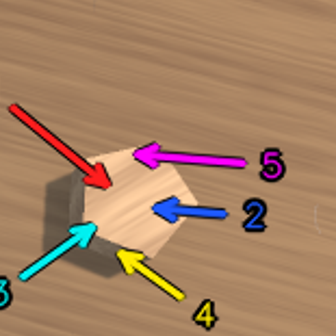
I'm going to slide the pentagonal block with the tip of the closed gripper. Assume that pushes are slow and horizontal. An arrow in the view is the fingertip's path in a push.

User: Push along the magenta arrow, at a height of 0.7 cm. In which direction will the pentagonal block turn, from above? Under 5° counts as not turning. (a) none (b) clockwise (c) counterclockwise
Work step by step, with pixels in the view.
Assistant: The push goes from (242, 163) to (138, 154).
In the view, it goes mostly left.
The center of mass is at (126, 204).
The push's line passes above the center of mass.
Pushing left, above the center of mass, turns it counterclockwise.
Answer: c
